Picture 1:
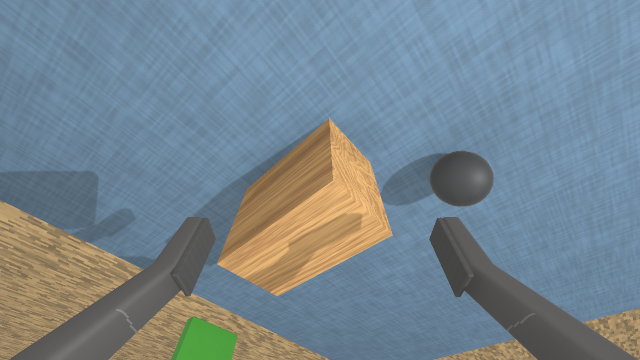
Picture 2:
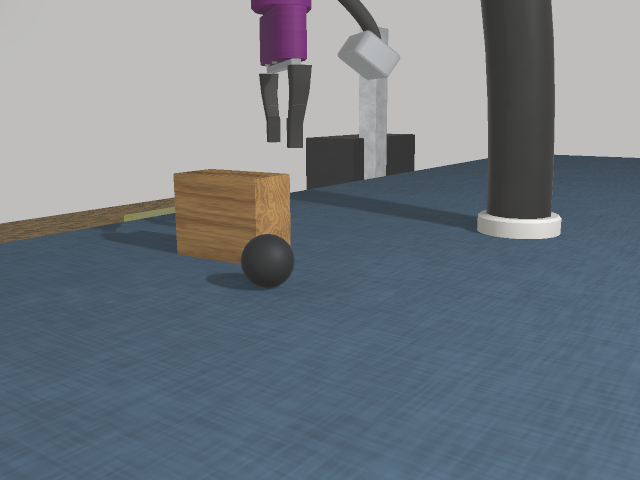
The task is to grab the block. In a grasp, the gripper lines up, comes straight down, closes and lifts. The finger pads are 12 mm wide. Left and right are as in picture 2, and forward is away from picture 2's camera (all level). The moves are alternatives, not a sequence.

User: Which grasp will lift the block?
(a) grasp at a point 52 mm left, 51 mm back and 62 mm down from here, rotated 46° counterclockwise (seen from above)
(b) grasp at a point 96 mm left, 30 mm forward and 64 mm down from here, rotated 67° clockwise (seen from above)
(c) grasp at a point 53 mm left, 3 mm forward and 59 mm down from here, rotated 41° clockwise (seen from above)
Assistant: (c)

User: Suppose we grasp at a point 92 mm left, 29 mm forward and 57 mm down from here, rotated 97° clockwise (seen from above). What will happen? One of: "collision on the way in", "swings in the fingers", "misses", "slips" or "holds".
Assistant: collision on the way in

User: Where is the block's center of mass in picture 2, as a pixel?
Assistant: (232, 214)

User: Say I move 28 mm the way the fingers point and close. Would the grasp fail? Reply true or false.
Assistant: true

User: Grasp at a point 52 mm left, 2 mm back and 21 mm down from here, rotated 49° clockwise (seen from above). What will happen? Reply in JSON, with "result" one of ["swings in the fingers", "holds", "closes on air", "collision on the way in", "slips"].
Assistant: {"result": "closes on air"}

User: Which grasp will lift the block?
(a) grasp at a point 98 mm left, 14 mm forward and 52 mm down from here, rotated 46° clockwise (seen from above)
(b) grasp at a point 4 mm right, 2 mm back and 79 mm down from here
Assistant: (a)

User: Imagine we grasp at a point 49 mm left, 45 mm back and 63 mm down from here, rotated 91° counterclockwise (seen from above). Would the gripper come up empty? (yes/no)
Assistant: yes

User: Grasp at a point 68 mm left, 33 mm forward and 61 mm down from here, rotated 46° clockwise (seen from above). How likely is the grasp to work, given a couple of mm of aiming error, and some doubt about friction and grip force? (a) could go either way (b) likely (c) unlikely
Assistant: a

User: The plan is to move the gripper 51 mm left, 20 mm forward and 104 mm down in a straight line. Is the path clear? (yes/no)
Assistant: no

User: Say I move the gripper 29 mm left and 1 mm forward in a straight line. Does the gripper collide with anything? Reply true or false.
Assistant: false
